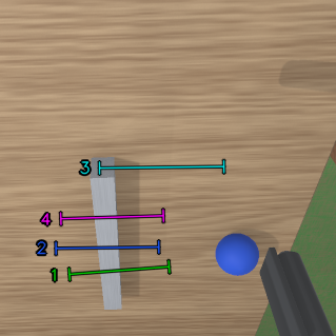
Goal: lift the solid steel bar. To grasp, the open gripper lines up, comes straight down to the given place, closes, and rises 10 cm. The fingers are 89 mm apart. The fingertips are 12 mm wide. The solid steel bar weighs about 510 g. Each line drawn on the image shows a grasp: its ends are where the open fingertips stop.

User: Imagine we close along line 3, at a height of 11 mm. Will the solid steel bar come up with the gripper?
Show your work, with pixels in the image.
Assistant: Open fingertips: [99, 168] and [223, 166]
Way in: a finger hits the solid steel bar at [98, 177].
Answer: No.
